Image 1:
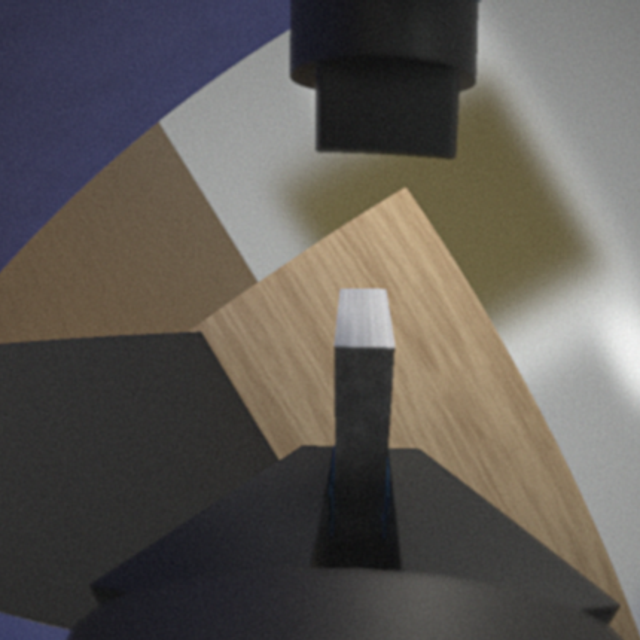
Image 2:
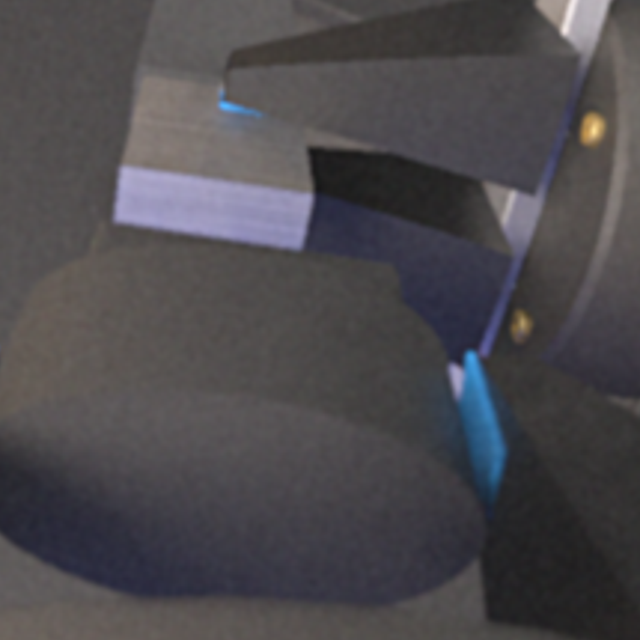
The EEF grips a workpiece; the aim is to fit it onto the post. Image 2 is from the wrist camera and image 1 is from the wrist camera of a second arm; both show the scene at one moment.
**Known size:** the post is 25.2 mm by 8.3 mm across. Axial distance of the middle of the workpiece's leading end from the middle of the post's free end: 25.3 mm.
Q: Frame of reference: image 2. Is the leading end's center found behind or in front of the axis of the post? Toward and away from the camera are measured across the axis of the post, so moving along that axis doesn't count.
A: in front
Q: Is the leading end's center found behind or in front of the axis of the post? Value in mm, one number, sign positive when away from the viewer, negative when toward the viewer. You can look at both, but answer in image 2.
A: -1
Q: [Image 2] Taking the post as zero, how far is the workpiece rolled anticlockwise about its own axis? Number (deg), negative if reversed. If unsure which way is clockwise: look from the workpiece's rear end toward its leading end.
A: 1
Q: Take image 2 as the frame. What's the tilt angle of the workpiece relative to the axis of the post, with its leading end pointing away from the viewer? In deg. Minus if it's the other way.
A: 2
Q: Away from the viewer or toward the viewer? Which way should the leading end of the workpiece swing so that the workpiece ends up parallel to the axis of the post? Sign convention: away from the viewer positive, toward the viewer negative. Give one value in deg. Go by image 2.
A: -2
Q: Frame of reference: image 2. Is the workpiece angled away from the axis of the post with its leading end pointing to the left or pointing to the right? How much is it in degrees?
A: right, 2°
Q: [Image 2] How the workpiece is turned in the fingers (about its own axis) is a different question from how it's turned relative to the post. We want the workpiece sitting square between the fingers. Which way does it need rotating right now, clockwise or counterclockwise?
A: It needs rotating counterclockwise, by 8°.
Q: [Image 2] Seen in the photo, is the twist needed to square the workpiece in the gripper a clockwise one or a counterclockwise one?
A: It's a counterclockwise twist.
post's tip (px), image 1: [363, 313]
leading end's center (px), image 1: [378, 152]
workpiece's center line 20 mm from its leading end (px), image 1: [382, 14]
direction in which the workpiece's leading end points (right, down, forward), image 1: [-0.01, 0.87, 0.50]
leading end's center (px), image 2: [239, 302]
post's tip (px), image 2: [212, 208]
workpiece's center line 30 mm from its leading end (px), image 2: [227, 481]
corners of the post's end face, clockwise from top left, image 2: [121, 165], [313, 194], [300, 249], [114, 221]
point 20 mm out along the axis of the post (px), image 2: [208, 287]
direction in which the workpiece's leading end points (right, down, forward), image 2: [0.09, -0.50, 0.86]
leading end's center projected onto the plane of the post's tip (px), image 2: [239, 199]
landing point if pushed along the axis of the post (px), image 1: [375, 321]
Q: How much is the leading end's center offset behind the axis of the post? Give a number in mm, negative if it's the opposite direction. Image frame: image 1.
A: -3
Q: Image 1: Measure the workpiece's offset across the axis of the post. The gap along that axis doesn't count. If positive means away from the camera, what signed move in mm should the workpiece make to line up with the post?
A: +3 mm
